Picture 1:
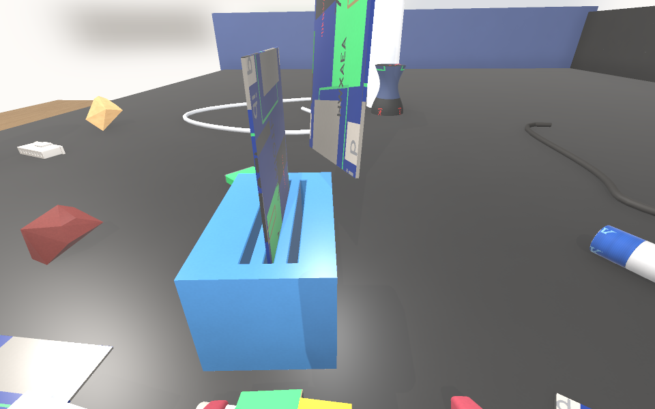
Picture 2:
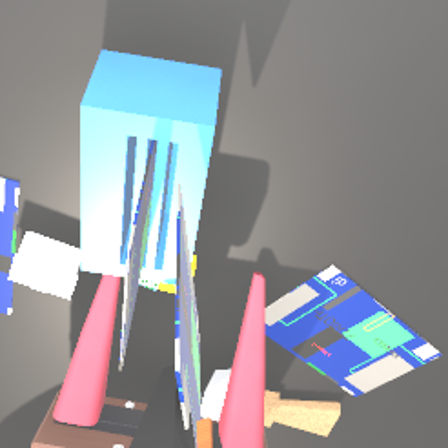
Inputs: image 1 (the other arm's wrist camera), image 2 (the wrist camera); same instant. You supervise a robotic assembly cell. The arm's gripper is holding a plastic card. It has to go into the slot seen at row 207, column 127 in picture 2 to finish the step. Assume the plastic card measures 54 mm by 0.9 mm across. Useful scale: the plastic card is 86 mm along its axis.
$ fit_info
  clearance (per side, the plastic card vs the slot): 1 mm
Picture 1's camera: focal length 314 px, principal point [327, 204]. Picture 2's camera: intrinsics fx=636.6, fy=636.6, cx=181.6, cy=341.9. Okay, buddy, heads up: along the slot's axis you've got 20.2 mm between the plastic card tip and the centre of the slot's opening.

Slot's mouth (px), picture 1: [261, 212]
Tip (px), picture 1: [328, 158]
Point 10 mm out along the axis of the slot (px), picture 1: [258, 187]
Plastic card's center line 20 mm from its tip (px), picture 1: [331, 92]
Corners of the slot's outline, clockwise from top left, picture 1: [269, 180], [275, 180], [249, 263], [239, 263]
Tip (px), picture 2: [188, 258]
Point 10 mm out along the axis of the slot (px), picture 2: [123, 225]
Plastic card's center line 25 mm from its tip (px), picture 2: [189, 302]
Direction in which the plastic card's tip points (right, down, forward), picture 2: [0.00, -0.63, 0.77]
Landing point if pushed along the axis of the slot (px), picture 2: [193, 220]
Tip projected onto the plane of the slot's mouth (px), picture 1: [328, 213]
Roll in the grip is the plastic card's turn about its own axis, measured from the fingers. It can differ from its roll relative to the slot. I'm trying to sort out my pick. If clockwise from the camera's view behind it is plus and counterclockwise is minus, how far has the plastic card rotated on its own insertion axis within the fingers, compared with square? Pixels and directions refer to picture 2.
17°
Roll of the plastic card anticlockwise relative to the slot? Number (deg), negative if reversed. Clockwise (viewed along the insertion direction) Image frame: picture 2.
14
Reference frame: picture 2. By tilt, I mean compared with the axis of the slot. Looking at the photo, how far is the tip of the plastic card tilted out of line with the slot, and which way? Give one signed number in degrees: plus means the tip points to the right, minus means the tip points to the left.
-4°
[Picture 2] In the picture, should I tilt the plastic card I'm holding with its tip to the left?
No
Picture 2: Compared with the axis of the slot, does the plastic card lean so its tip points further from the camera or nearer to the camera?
Further
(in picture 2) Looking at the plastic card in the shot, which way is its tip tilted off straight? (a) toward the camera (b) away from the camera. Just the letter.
b
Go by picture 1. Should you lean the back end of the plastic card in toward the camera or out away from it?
toward
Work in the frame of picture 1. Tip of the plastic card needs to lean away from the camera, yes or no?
Yes
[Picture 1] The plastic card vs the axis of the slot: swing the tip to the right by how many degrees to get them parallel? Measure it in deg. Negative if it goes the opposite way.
5
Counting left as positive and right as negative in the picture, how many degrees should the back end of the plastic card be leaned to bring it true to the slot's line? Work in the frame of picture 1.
5°
